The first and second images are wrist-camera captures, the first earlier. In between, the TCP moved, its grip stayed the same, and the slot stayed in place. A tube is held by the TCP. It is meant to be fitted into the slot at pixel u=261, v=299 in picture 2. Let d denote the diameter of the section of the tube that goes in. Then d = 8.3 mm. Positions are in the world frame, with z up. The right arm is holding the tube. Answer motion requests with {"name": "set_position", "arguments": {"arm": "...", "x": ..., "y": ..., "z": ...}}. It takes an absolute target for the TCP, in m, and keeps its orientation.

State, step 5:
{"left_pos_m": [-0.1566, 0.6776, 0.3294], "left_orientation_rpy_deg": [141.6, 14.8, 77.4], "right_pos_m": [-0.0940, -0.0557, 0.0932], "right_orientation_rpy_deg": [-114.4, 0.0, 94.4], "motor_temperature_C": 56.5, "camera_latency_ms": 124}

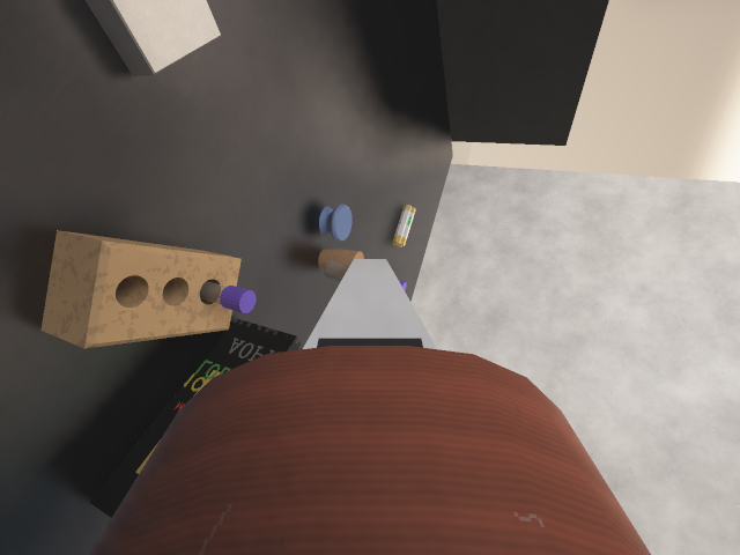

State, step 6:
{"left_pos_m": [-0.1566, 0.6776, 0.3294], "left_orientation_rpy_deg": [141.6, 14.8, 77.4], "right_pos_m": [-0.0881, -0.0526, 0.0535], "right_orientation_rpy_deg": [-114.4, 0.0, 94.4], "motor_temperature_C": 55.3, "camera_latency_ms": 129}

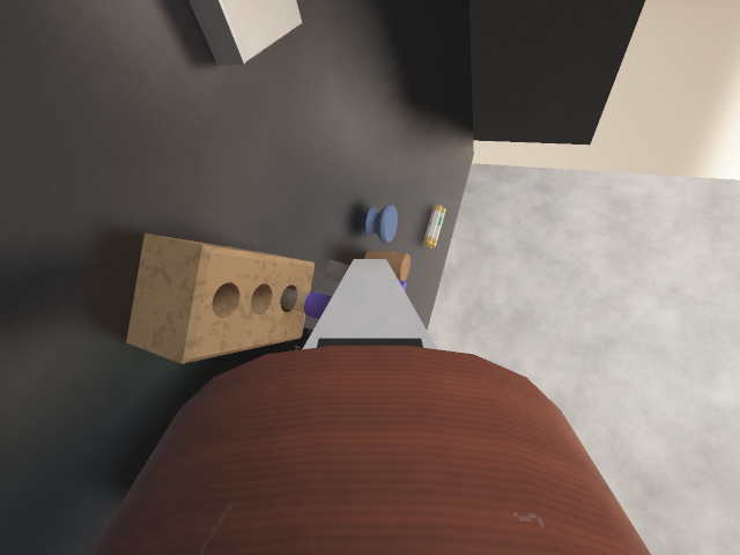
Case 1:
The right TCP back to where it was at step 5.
{"name": "set_position", "arguments": {"arm": "right", "x": -0.0940, "y": -0.0557, "z": 0.0932}}

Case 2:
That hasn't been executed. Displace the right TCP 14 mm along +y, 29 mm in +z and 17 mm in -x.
{"name": "set_position", "arguments": {"arm": "right", "x": -0.1051, "y": -0.0386, "z": 0.0825}}
